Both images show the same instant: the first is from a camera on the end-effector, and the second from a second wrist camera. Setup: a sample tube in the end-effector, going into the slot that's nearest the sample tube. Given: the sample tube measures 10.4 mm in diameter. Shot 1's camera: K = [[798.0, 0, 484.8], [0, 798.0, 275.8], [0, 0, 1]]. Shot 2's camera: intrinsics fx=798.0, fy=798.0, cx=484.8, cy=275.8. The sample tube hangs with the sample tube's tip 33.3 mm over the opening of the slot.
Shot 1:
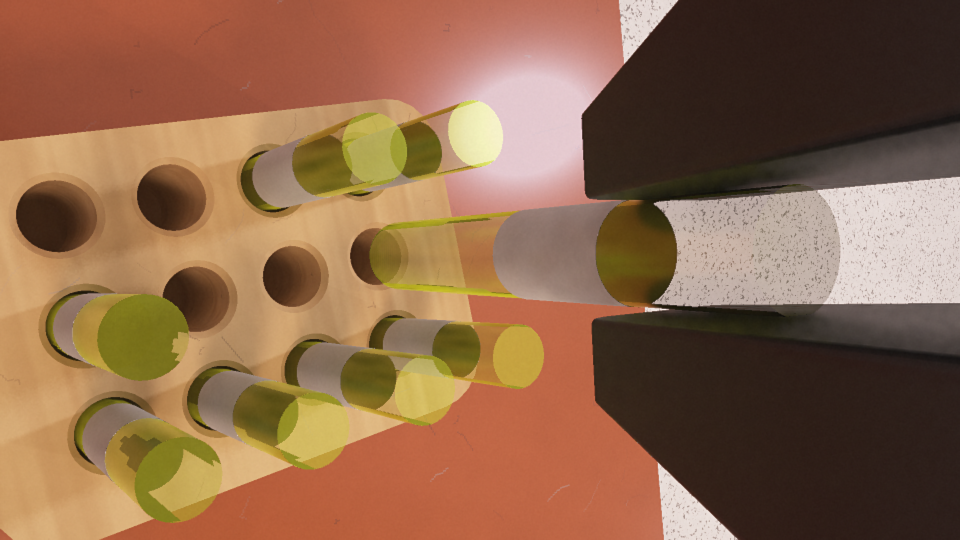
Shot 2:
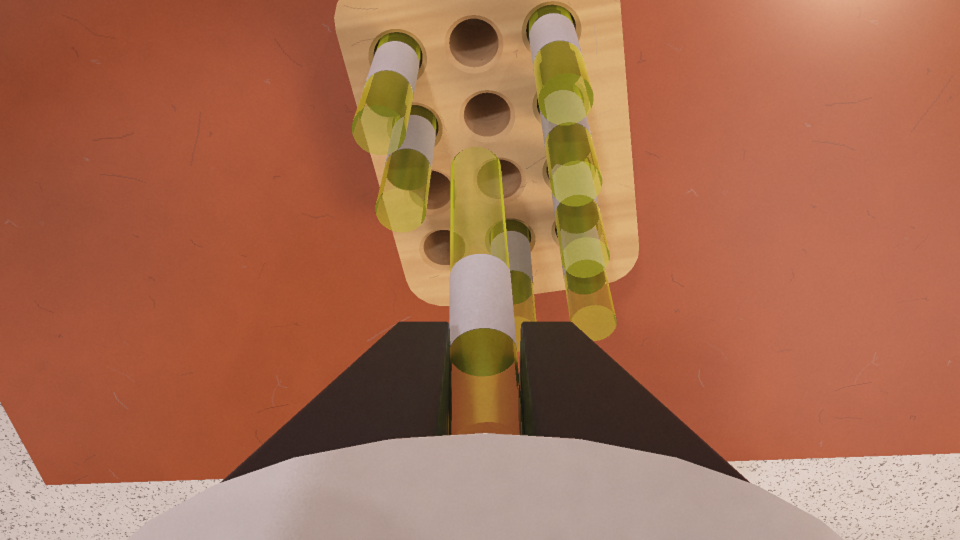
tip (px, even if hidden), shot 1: [398, 255]
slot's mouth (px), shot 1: [294, 276]
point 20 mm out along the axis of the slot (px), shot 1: [341, 274]
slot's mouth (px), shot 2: [487, 116]
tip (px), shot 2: [475, 166]
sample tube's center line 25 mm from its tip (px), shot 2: [478, 238]
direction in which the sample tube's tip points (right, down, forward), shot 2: [-0.03, -0.63, 0.77]
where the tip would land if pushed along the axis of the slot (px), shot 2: [477, 103]
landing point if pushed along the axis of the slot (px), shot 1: [311, 262]
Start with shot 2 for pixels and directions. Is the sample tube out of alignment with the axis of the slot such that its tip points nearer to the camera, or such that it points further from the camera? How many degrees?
nearer, 4 degrees
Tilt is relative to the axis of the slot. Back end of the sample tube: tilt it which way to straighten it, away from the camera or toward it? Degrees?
Toward the camera, 4°
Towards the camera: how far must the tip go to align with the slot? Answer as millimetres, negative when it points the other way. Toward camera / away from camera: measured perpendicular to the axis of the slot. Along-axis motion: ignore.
-3.5
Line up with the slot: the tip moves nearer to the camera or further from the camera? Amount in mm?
further, 3.5 mm
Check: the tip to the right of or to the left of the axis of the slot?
left
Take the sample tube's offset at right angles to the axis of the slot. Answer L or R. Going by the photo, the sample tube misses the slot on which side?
L
